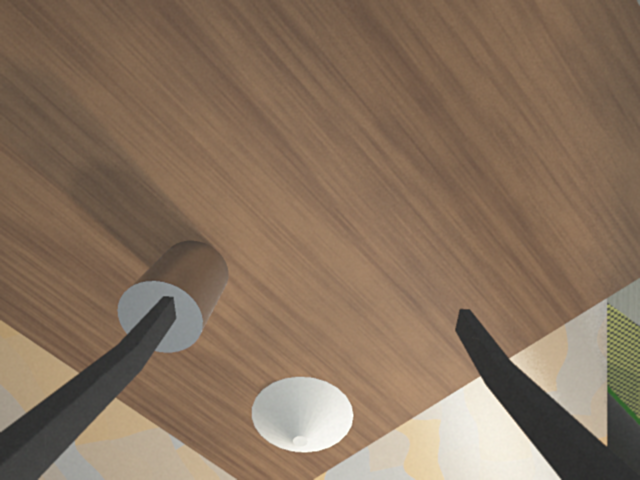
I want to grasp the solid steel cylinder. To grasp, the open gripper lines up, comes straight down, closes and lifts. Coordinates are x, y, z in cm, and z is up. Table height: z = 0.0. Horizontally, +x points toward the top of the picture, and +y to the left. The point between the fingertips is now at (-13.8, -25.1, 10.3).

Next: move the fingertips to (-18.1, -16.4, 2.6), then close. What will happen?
It's held firmly, and lifts cleanly.
